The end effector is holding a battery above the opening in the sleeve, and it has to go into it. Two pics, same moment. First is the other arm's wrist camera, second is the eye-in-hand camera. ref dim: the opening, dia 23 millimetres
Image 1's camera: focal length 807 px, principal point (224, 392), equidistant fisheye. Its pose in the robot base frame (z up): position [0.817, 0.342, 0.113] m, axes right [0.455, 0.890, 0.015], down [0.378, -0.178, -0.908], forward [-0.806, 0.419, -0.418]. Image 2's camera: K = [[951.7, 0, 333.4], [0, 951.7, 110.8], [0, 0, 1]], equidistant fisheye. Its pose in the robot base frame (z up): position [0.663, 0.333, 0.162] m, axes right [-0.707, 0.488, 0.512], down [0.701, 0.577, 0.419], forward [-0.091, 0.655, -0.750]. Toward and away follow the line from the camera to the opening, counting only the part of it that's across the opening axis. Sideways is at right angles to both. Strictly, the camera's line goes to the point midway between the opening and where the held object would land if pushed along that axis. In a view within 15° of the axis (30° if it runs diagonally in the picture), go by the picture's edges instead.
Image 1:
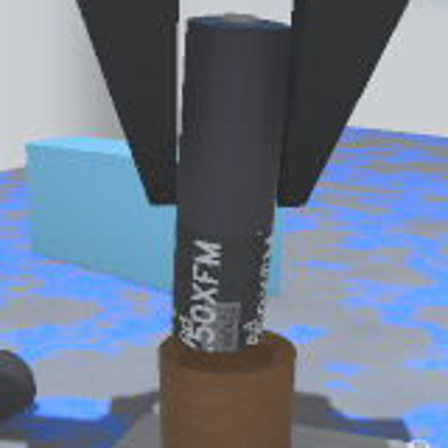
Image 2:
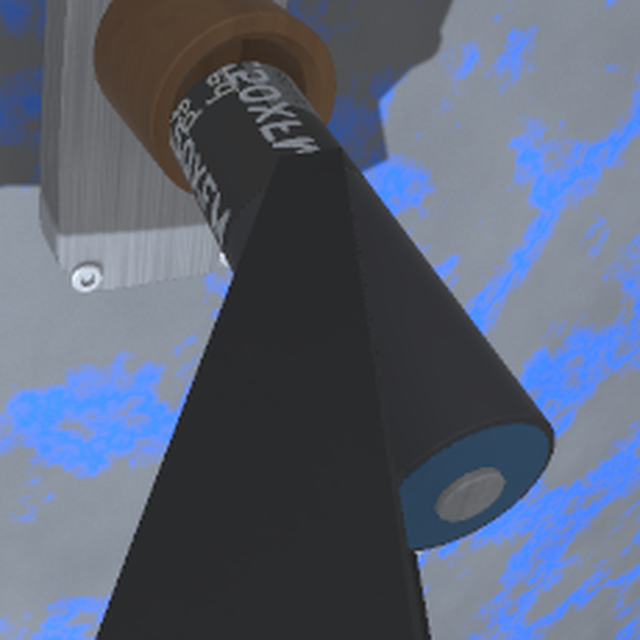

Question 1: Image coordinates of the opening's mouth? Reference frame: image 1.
(227, 347)
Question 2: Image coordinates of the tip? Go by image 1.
(216, 330)
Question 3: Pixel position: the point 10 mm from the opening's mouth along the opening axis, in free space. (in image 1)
(228, 307)
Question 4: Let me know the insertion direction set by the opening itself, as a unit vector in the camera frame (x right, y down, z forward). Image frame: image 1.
[-0.02, 0.91, 0.42]
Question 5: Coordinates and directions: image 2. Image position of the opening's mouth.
(248, 110)
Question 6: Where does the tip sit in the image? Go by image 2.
(236, 123)
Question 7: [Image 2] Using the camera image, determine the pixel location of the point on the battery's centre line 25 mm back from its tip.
(298, 223)
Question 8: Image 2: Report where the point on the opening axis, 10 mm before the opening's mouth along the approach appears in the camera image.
(277, 139)
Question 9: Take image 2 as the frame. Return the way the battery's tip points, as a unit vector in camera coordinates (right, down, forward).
[-0.40, -0.51, 0.77]
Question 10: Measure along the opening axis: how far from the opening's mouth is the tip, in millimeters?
5.8 mm
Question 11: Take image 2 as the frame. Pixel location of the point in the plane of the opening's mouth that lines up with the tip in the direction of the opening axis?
(220, 107)
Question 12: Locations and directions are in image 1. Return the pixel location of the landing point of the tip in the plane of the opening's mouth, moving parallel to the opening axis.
(216, 354)
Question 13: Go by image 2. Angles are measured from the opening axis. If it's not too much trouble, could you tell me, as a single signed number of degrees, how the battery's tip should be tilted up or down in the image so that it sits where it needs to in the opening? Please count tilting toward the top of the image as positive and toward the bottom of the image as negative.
-8°
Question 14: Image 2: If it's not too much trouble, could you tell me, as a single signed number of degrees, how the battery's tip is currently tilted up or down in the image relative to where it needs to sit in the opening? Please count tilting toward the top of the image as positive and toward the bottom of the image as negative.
+8°
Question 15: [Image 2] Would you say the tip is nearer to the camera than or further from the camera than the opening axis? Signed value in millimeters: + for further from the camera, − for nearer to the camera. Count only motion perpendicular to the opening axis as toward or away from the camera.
-4.4
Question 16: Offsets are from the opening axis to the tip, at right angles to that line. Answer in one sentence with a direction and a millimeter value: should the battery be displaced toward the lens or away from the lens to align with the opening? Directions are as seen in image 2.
It should be displaced 4.4 mm away from the lens.
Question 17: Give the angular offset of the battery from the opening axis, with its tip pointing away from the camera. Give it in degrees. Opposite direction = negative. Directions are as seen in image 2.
1
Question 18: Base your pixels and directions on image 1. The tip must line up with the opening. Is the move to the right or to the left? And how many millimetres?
Right, 2.6 mm
